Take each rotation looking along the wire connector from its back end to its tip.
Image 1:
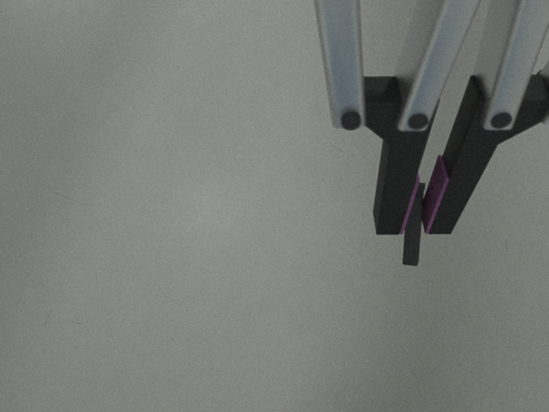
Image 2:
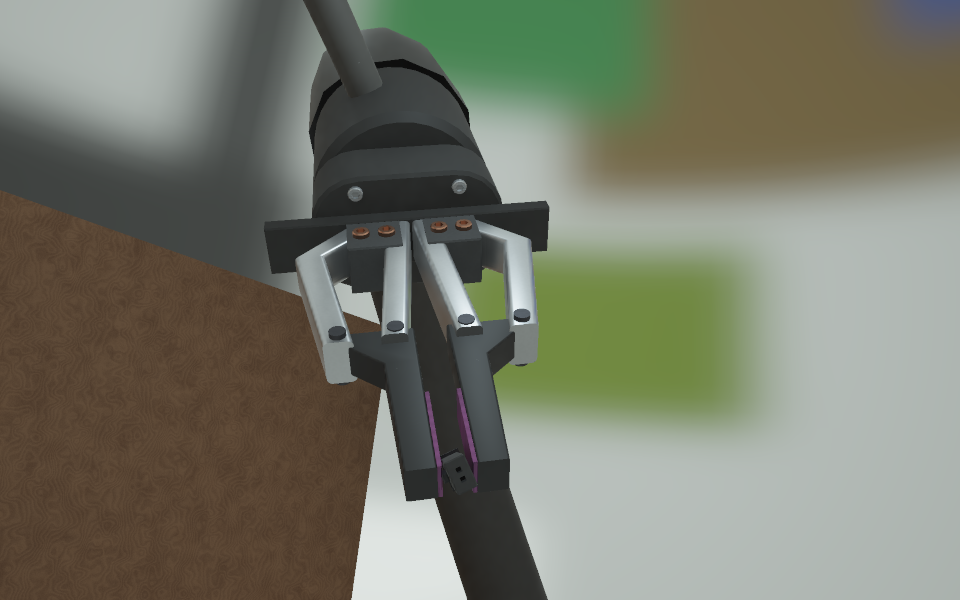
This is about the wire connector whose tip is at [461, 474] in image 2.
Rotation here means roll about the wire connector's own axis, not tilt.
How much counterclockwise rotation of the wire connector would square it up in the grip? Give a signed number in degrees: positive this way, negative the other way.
19

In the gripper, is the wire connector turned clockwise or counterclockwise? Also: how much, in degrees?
Clockwise, 19 deg
